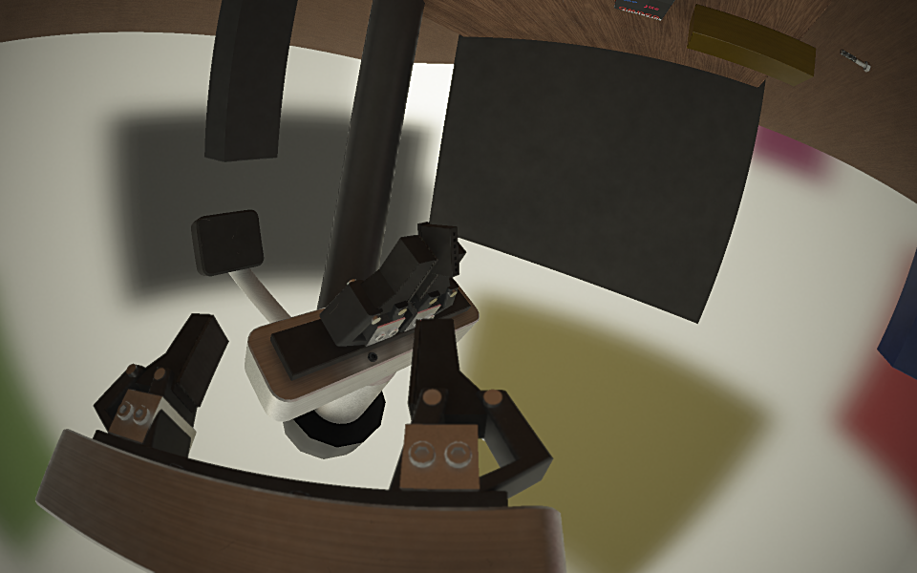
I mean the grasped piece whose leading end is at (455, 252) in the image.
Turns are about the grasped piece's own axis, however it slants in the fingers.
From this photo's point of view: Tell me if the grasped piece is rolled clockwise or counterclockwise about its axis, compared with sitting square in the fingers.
Counterclockwise
